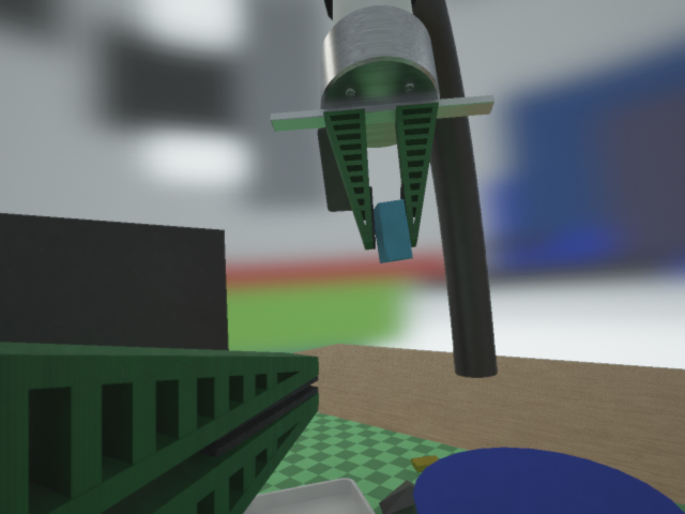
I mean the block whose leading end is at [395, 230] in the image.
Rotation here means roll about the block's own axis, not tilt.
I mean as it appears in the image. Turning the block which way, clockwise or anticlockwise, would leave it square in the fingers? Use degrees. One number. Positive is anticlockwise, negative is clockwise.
-6
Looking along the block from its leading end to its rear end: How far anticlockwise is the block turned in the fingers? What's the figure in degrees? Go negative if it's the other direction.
6
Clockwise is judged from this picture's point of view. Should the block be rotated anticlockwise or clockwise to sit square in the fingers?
clockwise
